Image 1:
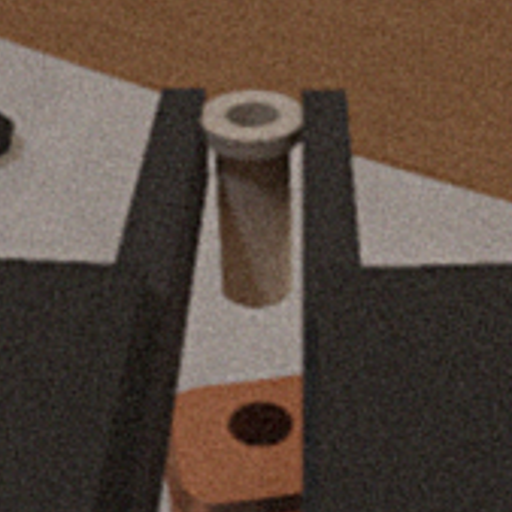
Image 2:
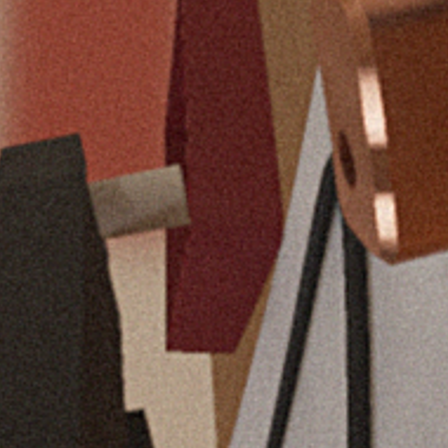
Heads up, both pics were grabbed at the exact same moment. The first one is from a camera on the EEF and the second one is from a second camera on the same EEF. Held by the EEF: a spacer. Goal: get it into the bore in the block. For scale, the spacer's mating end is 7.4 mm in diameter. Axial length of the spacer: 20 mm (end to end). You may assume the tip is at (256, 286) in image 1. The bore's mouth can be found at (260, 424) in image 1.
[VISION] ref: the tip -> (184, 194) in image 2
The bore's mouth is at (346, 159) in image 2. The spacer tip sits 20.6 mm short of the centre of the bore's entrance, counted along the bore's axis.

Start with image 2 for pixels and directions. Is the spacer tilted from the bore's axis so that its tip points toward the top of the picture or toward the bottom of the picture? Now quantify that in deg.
0°
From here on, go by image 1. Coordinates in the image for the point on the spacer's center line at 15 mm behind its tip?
(253, 164)
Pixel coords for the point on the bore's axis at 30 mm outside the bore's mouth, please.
(255, 213)
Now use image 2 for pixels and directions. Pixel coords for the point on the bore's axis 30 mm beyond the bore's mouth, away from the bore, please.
(109, 209)
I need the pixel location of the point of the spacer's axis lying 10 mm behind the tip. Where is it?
(104, 209)
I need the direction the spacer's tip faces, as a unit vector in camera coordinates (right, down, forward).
[0.98, -0.20, -0.07]
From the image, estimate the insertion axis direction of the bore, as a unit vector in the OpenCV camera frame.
[0.98, -0.20, -0.06]
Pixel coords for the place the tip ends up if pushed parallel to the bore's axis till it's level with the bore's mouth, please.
(346, 159)
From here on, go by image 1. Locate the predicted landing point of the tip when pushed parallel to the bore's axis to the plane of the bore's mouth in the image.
(260, 423)
